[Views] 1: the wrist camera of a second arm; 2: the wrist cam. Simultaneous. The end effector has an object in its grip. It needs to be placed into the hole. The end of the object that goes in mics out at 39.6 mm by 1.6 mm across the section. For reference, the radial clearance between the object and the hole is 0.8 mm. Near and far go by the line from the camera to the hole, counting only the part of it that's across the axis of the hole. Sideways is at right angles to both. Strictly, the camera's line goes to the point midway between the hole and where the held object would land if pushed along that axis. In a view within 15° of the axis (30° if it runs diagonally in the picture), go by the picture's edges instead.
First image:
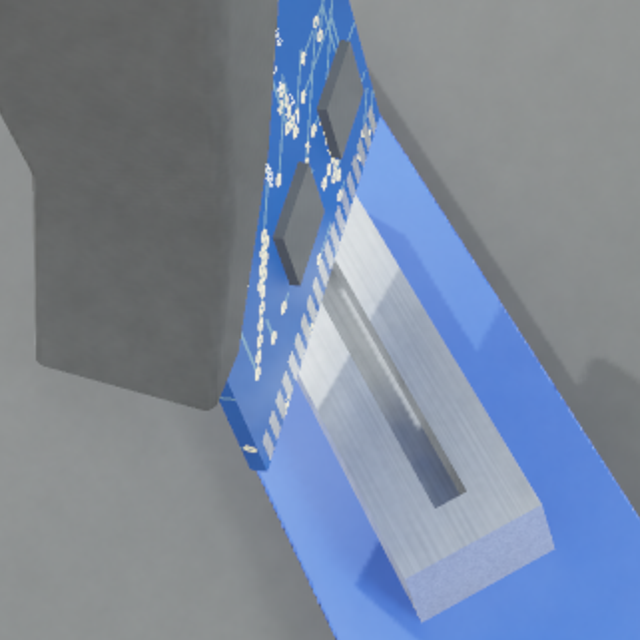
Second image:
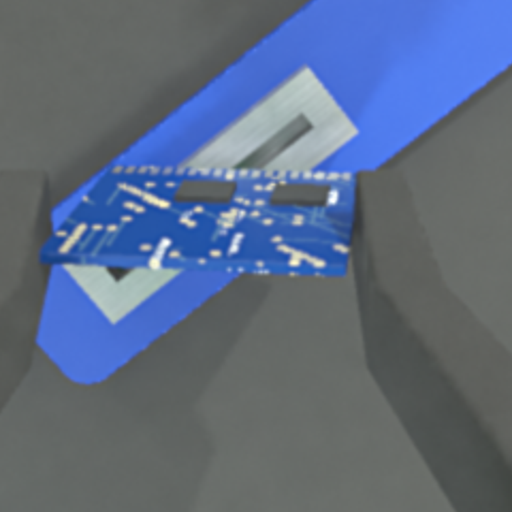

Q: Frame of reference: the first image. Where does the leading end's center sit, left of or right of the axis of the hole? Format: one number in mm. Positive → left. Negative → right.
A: 1.9

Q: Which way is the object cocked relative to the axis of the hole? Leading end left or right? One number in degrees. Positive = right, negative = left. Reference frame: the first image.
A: -1

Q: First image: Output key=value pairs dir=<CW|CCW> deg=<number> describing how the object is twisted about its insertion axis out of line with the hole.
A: dir=CW deg=39

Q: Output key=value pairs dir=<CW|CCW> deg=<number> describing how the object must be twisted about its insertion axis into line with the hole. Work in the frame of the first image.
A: dir=CCW deg=39

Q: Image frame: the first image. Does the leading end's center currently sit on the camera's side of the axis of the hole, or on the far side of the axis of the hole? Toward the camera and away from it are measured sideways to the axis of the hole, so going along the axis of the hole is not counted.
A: far side

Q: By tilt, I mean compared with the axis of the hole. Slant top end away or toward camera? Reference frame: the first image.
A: away
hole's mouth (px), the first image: (365, 346)
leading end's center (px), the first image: (319, 282)
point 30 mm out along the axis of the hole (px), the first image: (286, 130)
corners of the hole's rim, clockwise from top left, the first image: (276, 221), (305, 207), (467, 491), (434, 508)
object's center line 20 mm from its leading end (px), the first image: (279, 165)
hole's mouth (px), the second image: (208, 198)
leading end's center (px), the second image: (233, 173)
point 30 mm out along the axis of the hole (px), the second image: (203, 242)
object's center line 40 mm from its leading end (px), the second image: (190, 261)
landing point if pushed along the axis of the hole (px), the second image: (233, 169)
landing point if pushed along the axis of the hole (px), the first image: (330, 309)

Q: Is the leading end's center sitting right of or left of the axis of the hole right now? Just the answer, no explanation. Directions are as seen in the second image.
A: right

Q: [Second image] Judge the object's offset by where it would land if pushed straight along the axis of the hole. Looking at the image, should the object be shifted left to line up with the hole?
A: Yes
